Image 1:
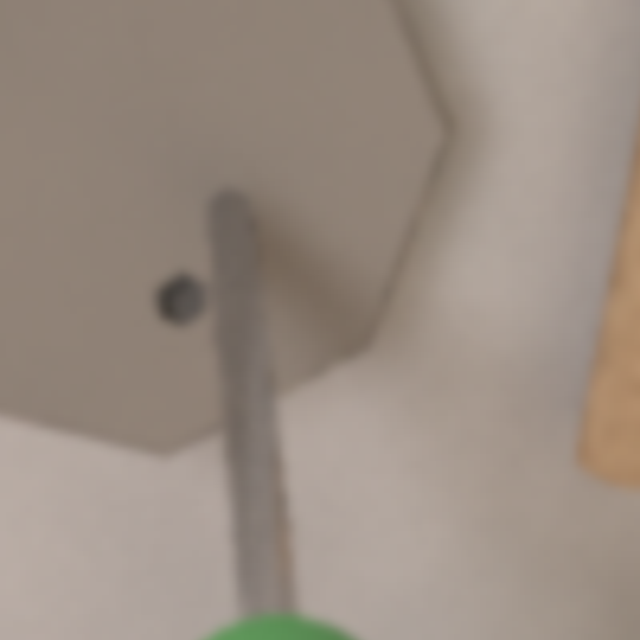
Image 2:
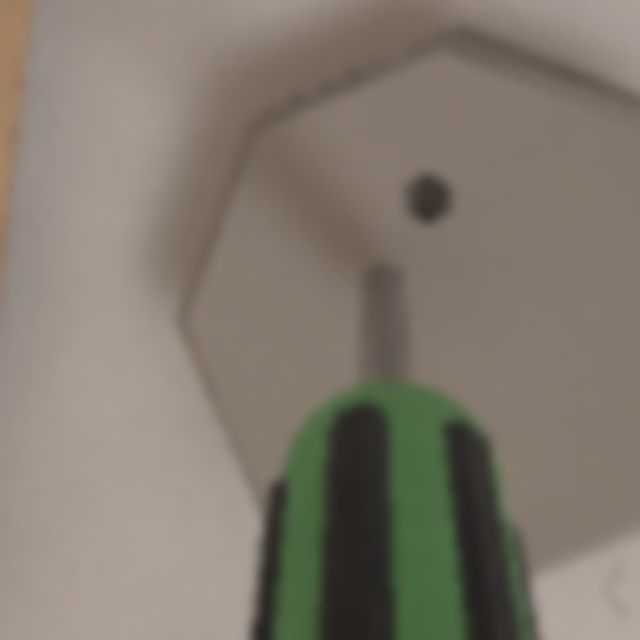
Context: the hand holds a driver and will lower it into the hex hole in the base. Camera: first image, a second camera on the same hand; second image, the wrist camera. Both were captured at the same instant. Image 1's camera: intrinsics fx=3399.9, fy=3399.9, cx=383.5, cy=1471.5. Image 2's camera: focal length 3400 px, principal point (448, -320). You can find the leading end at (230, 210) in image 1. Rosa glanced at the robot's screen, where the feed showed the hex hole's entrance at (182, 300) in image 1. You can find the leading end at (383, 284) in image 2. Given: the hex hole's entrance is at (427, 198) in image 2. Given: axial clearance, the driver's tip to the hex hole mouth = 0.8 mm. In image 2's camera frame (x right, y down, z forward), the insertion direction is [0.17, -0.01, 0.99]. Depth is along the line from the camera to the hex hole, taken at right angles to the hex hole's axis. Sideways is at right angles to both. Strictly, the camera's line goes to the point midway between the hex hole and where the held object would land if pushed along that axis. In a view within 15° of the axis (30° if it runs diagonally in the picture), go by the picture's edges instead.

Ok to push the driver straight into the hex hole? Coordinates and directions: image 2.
Not yet. Tilt the driver's back end 11.3° left, pivoting on its leading end. Turn it 8.5° clockwise, as seen from its back end. Move the driver 2.9 mm right and 5.8 mm up in the image. Then guide it straight in.
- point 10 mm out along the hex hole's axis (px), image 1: (219, 370)
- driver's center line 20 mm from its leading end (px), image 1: (244, 358)
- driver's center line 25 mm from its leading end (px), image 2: (385, 358)
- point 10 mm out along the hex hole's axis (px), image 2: (400, 222)
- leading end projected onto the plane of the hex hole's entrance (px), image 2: (385, 282)
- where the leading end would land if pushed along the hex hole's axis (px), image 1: (227, 205)
